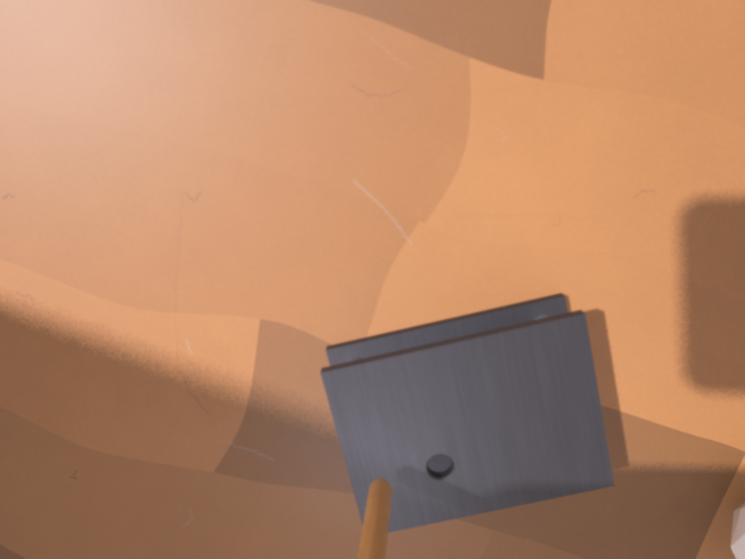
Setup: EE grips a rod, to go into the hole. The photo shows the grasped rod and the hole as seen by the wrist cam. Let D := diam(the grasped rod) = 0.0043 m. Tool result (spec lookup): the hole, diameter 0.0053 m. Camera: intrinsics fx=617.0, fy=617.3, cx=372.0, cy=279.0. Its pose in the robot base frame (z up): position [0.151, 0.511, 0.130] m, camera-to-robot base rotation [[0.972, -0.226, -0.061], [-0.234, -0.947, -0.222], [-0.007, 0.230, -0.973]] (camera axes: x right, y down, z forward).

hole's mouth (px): (440, 467)
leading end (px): (381, 482)
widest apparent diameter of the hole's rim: 26 px
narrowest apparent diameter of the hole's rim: 23 px
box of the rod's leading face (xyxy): [376, 477, 387, 487]
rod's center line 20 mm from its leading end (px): (373, 545)
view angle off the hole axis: 31 deg
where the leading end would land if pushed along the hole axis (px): (381, 463)
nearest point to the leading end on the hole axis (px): (444, 486)
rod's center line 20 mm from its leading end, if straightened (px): (382, 550)
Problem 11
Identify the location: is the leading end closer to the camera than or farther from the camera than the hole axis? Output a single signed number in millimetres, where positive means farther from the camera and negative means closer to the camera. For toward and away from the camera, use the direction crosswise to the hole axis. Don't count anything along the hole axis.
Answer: -2
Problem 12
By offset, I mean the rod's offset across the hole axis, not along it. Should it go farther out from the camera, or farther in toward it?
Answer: Farther out from the camera, 2 mm.
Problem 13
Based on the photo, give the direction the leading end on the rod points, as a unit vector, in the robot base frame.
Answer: [0.06, -0.06, -1.00]
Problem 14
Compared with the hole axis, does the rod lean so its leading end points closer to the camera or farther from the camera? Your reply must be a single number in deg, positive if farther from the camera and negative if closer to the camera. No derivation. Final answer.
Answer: 3
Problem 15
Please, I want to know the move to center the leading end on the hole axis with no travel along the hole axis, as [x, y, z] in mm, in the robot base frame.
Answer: [11.6, -3.5, 0.0]
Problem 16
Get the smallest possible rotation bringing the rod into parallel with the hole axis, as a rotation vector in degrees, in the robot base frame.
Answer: [4, 4, 0]
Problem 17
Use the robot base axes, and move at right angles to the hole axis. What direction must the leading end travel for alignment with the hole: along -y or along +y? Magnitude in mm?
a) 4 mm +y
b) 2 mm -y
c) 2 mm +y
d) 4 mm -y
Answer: d
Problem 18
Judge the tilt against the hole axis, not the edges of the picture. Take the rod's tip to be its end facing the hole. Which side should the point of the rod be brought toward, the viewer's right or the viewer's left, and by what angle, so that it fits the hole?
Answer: The viewer's left, 4°
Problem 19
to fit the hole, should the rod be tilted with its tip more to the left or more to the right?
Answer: left
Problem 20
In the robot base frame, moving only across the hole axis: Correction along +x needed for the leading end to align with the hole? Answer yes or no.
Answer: yes
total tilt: 5 deg
